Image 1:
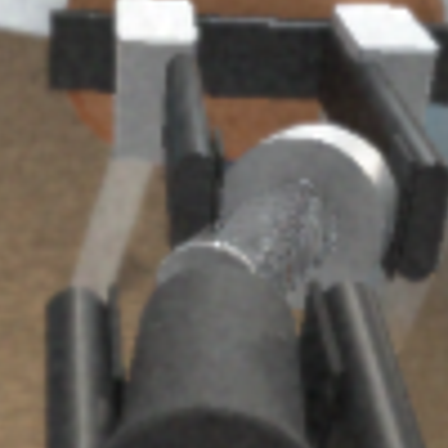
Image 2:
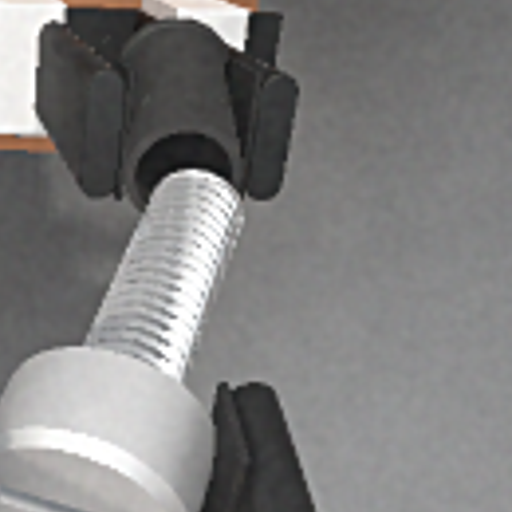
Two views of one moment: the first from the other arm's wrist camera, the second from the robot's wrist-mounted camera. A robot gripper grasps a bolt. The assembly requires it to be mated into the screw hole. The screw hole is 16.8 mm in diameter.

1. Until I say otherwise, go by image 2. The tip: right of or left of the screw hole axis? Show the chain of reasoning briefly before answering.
Tip at [197, 207], screw hole at [182, 176]
Gap along the axis ≈ 10.8 mm
Pushed straight in, it lands at [193, 173]
Its miss has a component of 10.8 px right
Scale that way ≈ 5.88 px/mm
Offset = 10.8 / 5.88 = 1.8 mm
Answer: Right
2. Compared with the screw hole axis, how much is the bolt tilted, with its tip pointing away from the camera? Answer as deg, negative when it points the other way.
-3
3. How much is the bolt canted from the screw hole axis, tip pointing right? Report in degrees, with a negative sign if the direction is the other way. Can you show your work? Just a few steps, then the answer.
Tip at [197, 207]
50 mm back along its center line: [108, 427]
If it were straight, that would be at [222, 416]
The difference has a component of 115.9 px left
At about 7.49 px/mm, that's 115.9 / 7.49 = 15.5 mm
Its tail end leans asin(15.5 / 50) = 18° that way, so its tip points right
Answer: +18
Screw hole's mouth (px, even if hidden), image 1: [216, 337]
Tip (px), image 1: [205, 297]
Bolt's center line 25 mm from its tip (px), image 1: [256, 256]
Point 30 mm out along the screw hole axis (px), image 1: [221, 250]
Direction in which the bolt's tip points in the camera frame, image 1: [-0.40, 0.31, -0.86]
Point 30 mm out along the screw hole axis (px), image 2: [193, 279]
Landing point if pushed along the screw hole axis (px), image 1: [203, 332]
